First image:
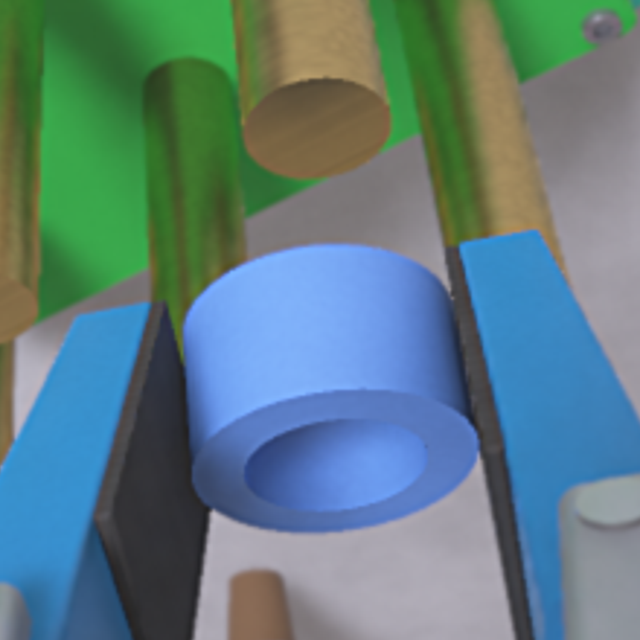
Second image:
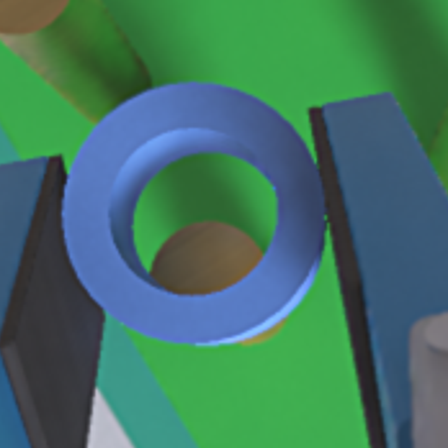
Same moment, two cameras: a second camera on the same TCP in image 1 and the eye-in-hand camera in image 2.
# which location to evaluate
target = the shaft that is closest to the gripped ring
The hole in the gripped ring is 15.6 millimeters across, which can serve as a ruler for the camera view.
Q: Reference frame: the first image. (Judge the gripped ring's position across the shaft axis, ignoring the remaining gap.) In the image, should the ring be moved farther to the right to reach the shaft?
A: Yes
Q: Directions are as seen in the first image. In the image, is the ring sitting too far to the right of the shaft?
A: No
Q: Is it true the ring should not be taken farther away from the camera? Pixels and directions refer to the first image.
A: Yes
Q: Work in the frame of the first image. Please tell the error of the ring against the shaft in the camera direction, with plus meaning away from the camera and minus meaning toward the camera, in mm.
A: +4.4 mm
